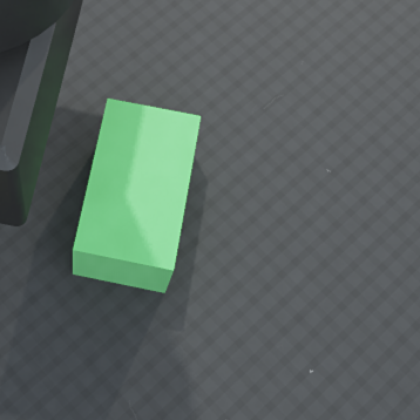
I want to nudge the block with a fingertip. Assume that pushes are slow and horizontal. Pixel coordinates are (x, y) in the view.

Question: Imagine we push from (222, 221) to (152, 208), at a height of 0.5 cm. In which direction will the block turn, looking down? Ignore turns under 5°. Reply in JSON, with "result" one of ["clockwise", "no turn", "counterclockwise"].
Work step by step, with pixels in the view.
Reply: In the view, it goes mostly left.
The center of mass is at (136, 195). Projected to the push's height, it's at (134, 205).
The push's line passes through the center of mass.
Pushing left, through the center of mass, slides it with almost no turn.
Answer: {"result": "no turn"}
